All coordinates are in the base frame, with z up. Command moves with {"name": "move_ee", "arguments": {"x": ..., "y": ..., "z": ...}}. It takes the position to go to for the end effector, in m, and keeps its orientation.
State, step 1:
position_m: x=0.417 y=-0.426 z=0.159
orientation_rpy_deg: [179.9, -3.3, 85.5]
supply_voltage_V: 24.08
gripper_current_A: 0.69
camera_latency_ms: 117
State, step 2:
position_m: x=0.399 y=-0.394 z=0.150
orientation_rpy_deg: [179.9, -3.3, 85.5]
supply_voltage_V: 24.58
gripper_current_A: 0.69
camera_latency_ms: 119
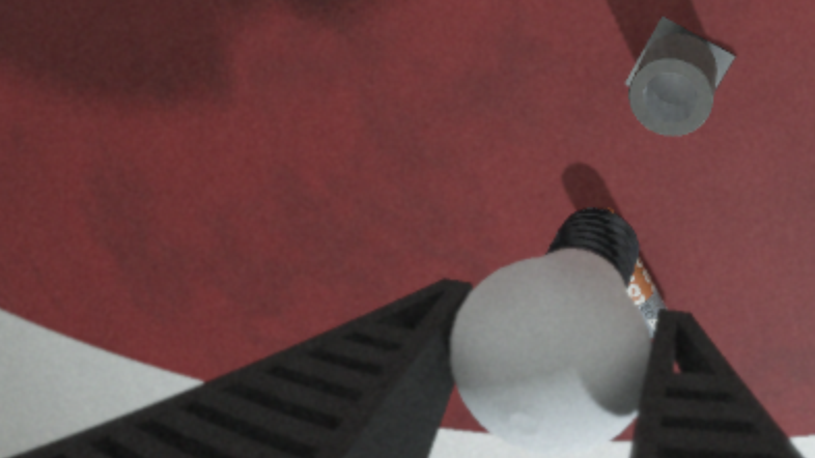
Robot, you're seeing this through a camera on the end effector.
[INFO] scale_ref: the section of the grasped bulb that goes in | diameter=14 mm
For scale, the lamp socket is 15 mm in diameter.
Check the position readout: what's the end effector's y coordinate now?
-0.394 m

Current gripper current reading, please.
0.69 A

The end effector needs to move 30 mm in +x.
{"name": "move_ee", "arguments": {"x": 0.429, "y": -0.394, "z": 0.150}}
